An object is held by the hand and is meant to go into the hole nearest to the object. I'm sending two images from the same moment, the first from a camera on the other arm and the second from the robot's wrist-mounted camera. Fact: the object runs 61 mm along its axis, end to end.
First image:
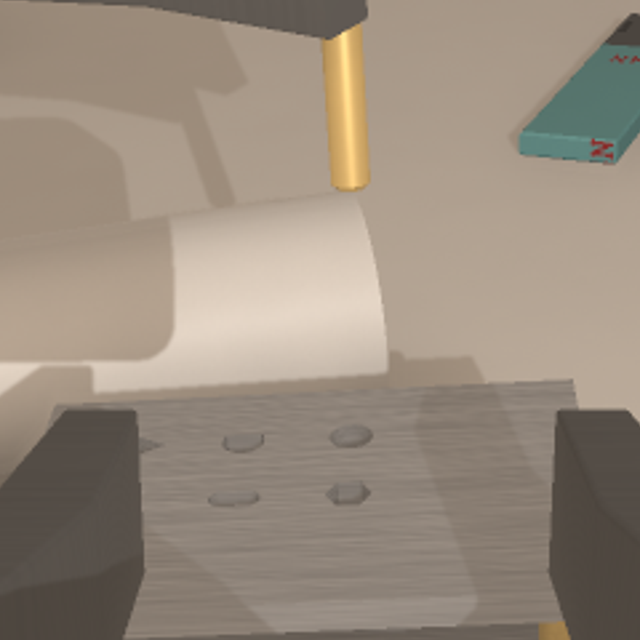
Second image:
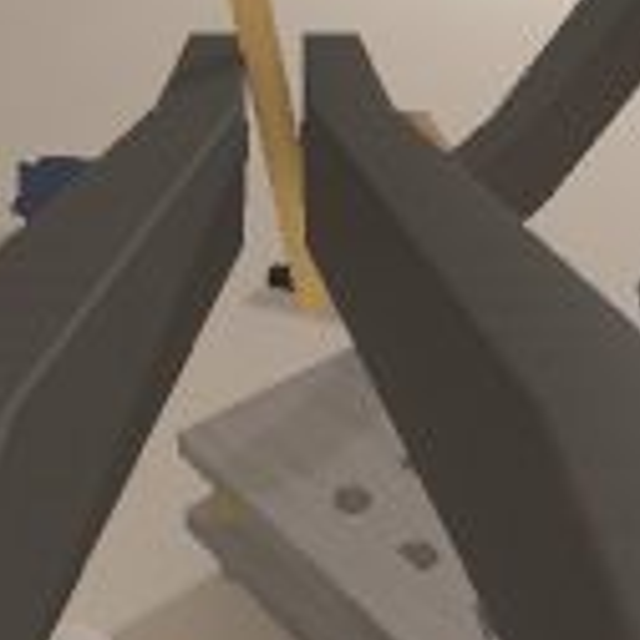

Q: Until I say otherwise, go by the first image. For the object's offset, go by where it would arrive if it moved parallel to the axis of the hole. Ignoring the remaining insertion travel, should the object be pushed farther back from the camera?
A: No.

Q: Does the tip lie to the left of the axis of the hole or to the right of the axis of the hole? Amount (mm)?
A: Right, 2.5 mm

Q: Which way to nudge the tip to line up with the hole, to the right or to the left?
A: Left

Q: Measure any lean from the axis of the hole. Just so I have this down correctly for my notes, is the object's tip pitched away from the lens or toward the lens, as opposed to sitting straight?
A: Toward

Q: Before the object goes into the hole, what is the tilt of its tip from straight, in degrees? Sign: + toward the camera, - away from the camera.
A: +9°

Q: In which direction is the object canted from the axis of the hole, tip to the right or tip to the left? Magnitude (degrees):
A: Left, 1°
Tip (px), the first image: (351, 188)
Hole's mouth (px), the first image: (351, 436)
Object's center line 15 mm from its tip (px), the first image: (343, 63)
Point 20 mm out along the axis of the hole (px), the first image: (339, 301)
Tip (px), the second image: (315, 307)
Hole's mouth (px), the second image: (351, 499)
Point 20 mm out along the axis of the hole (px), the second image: (346, 388)
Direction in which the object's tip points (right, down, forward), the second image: [0.18, 0.88, 0.43]
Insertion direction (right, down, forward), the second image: [0.06, 0.93, 0.36]
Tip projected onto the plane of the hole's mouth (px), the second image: (325, 500)
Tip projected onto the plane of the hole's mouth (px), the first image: (369, 423)
